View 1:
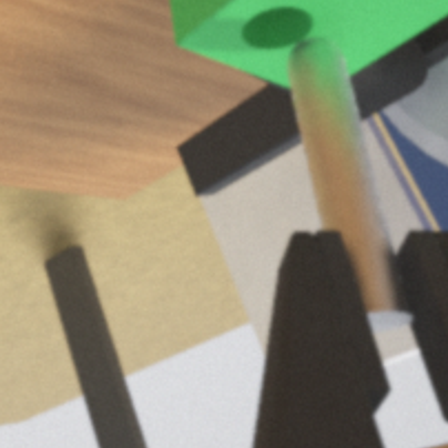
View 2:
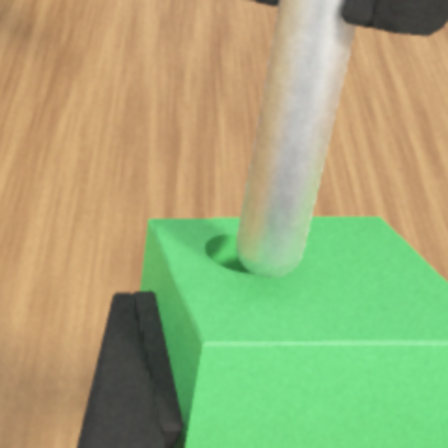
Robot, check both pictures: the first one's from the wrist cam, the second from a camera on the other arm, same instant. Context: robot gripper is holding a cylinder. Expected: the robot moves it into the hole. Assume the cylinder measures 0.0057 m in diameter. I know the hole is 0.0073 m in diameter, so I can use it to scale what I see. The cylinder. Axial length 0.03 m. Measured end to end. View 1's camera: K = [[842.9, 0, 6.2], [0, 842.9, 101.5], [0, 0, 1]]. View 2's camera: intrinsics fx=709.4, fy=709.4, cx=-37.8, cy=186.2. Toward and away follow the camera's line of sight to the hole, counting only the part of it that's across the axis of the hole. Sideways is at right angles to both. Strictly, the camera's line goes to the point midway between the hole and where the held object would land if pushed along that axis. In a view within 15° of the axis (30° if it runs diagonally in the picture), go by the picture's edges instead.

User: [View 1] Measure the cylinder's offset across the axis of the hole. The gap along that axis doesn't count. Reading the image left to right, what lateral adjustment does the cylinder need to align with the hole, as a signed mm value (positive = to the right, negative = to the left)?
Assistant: -2.9 mm
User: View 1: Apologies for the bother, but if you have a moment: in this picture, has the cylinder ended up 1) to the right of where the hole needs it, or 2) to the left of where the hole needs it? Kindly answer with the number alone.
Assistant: 1
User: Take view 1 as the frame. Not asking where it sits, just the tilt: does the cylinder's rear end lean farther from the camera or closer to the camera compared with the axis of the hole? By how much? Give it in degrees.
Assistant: 0°
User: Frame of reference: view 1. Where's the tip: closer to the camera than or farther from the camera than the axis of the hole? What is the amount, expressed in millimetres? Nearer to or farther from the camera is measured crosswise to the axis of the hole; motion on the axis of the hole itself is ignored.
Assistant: 3.1 mm farther
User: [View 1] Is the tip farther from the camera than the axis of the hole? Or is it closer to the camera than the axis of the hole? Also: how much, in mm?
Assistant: 3.1 mm farther
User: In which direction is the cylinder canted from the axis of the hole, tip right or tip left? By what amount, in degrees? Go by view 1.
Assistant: 0°
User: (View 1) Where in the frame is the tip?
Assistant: (310, 43)
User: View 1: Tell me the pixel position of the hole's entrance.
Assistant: (277, 28)
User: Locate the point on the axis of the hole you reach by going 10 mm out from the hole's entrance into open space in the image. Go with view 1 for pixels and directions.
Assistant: (294, 109)
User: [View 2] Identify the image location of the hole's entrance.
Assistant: (243, 253)
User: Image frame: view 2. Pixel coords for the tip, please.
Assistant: (263, 271)
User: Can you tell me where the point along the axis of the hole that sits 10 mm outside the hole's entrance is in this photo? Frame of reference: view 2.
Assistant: (260, 160)
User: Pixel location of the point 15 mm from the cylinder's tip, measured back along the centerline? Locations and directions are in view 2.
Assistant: (295, 120)
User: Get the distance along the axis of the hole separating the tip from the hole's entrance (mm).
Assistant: 0.6
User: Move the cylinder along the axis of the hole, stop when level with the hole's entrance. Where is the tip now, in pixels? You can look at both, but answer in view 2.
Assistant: (262, 277)
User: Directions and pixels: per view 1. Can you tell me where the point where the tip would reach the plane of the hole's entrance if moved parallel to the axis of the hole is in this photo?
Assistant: (309, 38)
